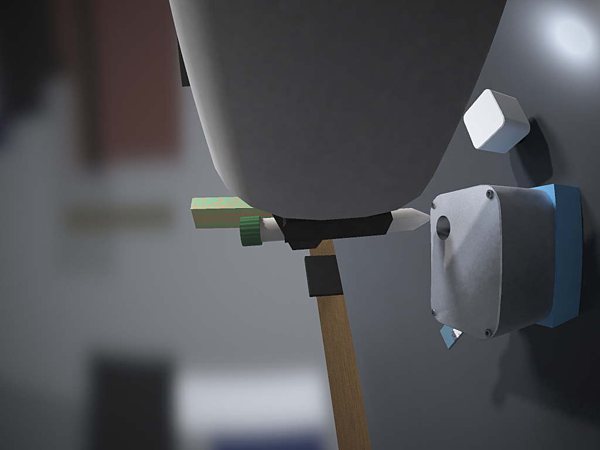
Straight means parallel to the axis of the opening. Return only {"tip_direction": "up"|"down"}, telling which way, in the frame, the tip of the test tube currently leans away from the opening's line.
{"tip_direction": "up"}

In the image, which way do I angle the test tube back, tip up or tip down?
Tip down

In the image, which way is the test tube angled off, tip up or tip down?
Tip up

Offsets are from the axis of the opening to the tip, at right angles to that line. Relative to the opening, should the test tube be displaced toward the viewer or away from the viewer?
Toward the viewer

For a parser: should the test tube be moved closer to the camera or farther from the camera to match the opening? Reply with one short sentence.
It should be moved closer to the camera.

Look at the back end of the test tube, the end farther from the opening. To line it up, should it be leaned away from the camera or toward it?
Toward it

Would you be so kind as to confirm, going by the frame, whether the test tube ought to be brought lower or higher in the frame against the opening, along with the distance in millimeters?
Lower, 5.9 mm

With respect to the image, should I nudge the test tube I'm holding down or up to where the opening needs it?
down
